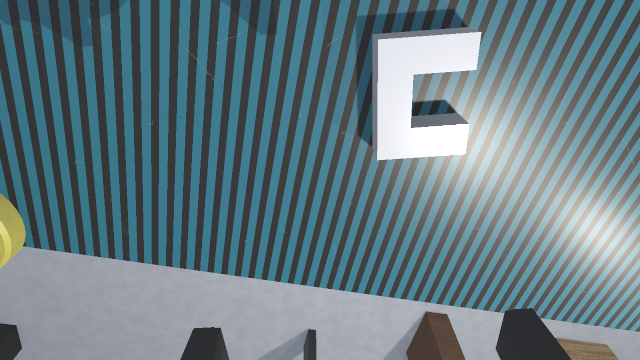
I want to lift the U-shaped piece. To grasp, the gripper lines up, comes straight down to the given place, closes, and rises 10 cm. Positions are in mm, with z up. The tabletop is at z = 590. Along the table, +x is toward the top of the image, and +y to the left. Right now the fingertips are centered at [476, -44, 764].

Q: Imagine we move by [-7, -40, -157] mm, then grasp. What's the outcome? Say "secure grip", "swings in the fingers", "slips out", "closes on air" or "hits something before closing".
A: hits something before closing

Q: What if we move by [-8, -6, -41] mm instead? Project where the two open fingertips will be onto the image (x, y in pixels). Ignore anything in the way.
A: [258, 278] and [467, 265]

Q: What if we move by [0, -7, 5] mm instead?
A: [242, 359] and [525, 342]
